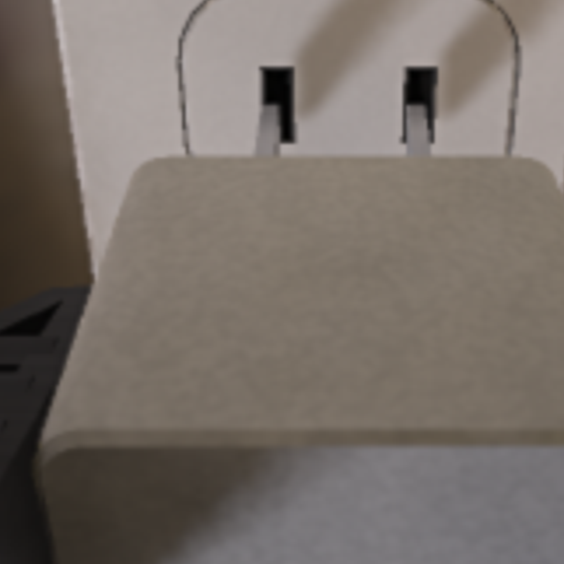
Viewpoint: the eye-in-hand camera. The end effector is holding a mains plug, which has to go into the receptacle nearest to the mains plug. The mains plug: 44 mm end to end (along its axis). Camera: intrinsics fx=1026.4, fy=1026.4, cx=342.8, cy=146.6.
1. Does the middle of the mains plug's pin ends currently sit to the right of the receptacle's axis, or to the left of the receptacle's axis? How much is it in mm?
left, 0.5 mm
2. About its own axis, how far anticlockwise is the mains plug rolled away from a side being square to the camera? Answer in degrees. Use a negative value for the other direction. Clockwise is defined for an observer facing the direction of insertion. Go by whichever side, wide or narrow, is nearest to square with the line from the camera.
-0.1
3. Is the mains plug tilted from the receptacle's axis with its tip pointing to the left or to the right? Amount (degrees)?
0.0°
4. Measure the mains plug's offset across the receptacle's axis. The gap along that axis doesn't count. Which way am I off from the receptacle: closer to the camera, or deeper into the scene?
Deeper into the scene.
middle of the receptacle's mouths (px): (348, 106)
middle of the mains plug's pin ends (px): (342, 134)
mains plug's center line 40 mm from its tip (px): (343, 486)
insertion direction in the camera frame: [0.00, -0.50, 0.87]
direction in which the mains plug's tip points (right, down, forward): [0.00, -0.50, 0.87]
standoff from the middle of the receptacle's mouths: 2.1 mm
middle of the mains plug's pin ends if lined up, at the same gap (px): (348, 117)
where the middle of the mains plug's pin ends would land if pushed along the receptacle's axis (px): (342, 122)
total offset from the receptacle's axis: 1.8 mm
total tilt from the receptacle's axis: 0.0°
